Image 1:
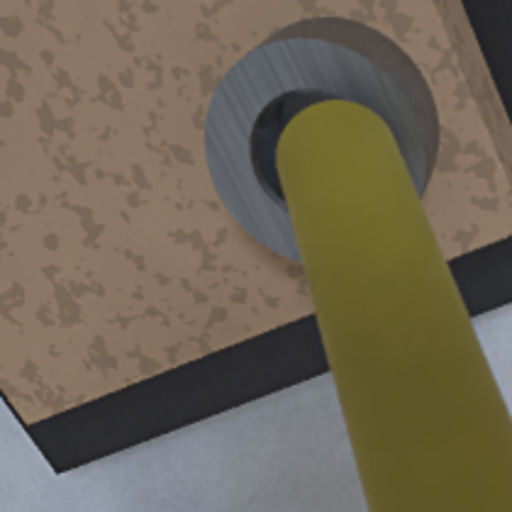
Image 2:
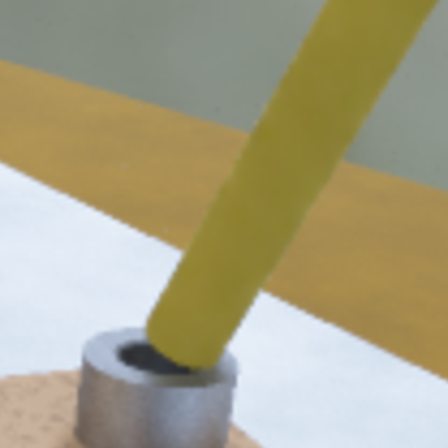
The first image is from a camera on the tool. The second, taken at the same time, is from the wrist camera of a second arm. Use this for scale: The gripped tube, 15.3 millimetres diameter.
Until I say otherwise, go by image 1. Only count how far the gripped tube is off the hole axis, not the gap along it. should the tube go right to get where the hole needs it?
no
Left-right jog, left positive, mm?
4 mm
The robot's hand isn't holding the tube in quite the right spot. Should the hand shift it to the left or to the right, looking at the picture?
It should shift it to the left.
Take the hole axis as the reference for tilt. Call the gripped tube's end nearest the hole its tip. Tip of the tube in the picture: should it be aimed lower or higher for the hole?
lower
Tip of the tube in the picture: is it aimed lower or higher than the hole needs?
higher
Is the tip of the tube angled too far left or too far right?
Too far left
